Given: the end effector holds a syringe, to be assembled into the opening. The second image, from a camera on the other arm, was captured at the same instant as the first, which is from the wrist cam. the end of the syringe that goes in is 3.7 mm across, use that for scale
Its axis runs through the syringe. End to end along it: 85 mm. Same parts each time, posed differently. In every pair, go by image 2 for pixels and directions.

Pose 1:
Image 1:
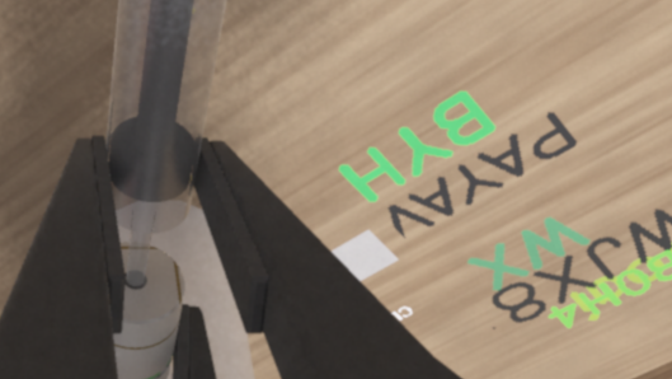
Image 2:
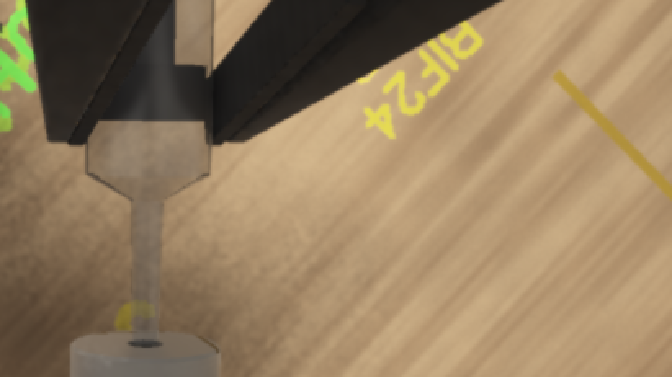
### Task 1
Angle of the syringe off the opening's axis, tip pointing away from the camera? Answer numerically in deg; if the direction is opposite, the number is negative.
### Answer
0
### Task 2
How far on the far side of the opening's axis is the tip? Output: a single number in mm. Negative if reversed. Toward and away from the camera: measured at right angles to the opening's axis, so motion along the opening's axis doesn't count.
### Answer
0.0
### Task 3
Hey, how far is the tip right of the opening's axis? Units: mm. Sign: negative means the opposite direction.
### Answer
0.0
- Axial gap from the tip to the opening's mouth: 0.2 mm

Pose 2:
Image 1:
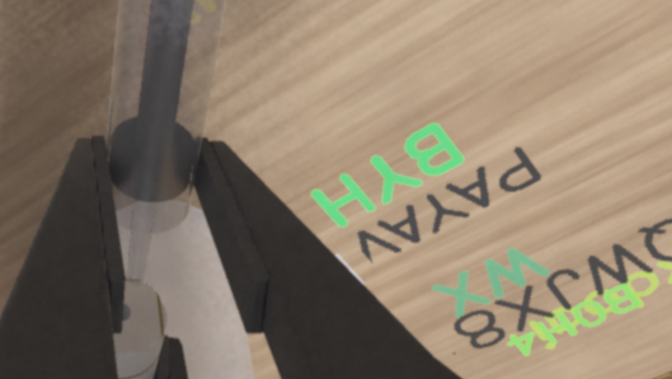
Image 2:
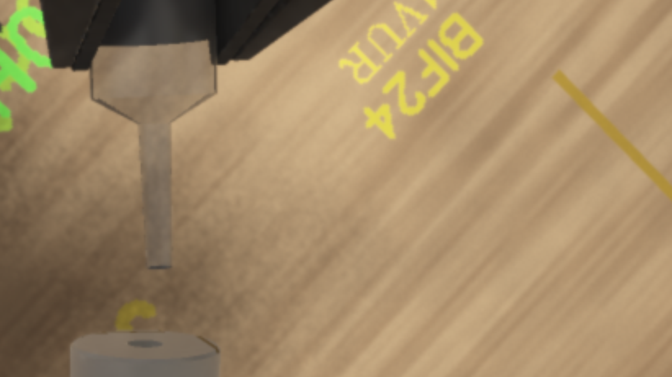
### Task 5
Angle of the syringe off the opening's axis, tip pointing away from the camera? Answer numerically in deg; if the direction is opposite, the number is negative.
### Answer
1
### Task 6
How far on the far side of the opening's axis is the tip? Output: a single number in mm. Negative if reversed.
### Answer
0.4
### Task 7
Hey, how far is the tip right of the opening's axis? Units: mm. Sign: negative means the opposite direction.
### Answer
1.5
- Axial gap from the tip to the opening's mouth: 8.9 mm

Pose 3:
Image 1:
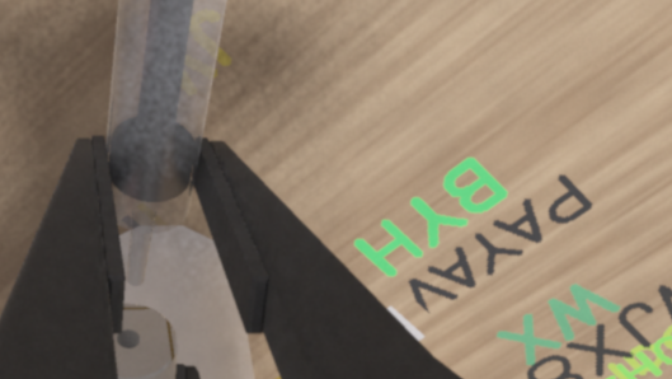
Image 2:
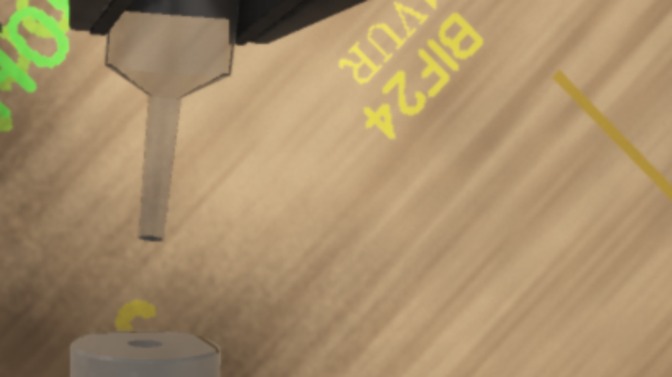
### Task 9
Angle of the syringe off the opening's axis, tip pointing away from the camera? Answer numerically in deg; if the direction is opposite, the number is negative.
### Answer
6
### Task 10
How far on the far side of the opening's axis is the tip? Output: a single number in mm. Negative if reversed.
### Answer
2.4
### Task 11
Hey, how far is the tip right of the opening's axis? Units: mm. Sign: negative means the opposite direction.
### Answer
0.5
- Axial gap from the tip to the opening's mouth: 12.0 mm
